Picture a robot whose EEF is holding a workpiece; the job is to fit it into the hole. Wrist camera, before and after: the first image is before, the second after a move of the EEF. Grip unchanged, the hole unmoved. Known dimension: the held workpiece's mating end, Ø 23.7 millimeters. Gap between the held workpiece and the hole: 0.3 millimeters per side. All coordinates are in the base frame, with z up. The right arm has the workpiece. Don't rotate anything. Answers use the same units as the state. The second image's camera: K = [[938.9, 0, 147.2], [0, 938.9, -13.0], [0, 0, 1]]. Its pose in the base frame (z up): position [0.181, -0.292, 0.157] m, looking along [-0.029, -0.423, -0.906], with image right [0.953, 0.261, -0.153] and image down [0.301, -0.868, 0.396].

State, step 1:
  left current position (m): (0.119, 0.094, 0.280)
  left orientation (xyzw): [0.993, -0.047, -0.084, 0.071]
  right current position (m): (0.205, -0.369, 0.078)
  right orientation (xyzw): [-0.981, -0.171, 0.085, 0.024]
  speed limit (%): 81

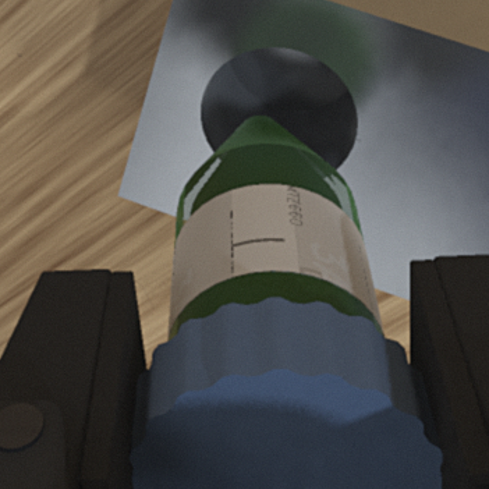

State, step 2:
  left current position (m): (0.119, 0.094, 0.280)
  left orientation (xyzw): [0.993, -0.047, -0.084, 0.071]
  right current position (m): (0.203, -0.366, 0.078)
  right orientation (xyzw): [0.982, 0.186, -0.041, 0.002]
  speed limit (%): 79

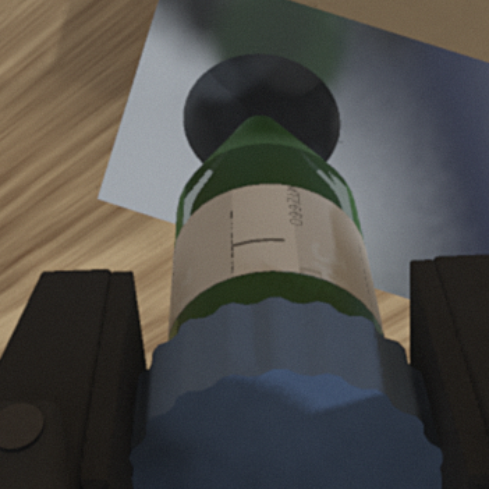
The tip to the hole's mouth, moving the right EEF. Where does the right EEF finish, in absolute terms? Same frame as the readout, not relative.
(0.203, -0.366, 0.076)

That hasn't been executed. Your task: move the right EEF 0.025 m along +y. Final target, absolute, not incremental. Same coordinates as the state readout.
(0.203, -0.341, 0.078)
